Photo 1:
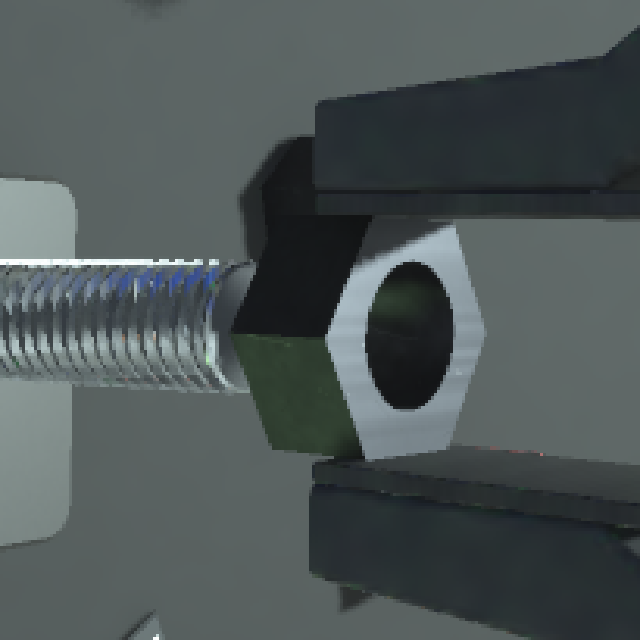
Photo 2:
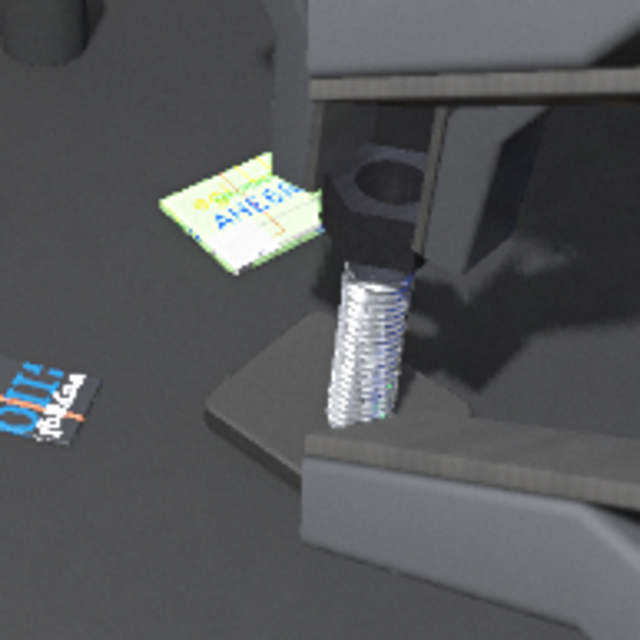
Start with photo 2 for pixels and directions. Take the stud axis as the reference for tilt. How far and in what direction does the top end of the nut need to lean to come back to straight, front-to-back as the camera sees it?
3.6° toward the camera
